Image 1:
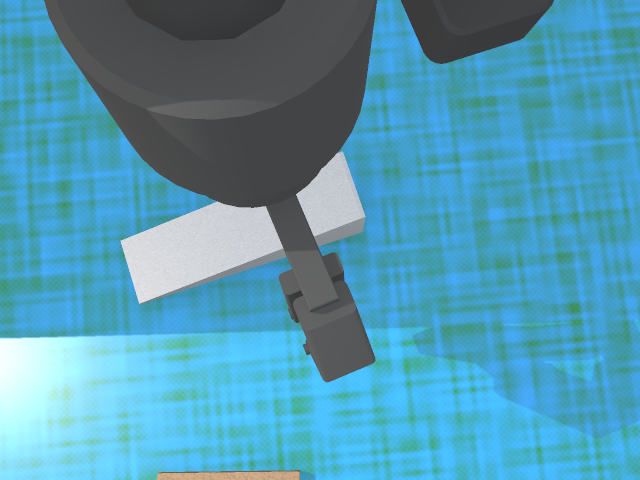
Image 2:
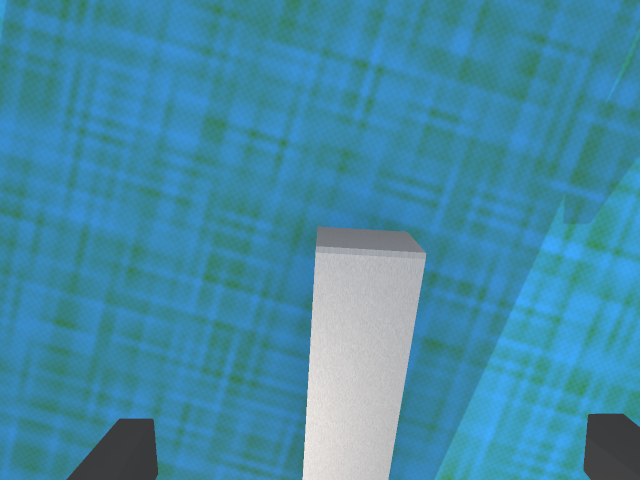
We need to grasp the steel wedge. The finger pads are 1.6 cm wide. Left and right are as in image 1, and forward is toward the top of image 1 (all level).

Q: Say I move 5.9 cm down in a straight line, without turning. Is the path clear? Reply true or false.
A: true
